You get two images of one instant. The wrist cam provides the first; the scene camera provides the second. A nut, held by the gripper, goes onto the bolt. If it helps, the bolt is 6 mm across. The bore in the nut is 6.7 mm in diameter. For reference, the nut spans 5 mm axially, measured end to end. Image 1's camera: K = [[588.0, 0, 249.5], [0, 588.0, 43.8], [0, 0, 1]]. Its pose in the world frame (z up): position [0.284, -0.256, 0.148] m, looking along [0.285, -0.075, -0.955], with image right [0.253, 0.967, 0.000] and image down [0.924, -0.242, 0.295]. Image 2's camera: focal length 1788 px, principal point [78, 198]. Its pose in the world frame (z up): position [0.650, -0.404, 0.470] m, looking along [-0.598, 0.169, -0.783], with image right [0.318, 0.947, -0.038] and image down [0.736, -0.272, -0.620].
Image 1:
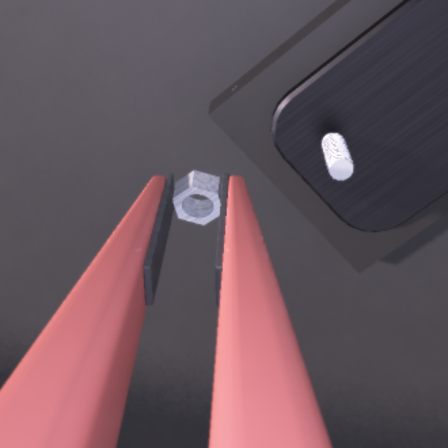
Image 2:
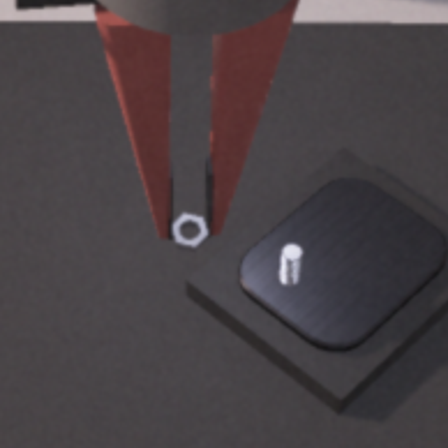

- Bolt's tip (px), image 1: [341, 169]
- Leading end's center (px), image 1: [200, 188]
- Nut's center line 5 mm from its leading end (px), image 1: [197, 205]
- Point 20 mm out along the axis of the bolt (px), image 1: [356, 220]
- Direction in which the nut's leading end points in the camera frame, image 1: [0.04, -0.50, 0.86]
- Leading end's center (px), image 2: [189, 236]
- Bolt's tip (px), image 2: [292, 252]
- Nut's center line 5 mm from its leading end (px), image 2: [189, 230]
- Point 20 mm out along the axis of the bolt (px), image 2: [295, 212]
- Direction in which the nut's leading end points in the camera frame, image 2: [0.06, 0.43, 0.90]
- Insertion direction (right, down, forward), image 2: [0.04, 0.62, 0.78]
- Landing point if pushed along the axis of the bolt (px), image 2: [189, 256]
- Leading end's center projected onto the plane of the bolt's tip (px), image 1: [204, 165]

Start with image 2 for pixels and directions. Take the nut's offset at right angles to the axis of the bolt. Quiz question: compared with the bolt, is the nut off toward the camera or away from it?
Toward it

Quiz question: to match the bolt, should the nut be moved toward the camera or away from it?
Away from it

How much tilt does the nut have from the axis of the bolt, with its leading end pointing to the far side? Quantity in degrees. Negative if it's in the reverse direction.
+13

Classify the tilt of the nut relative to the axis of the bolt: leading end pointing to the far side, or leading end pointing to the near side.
Far side

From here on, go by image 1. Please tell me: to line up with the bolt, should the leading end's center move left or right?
Right

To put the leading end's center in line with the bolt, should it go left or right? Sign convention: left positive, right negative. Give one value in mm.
-31

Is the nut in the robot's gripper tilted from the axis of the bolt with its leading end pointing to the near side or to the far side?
Near side
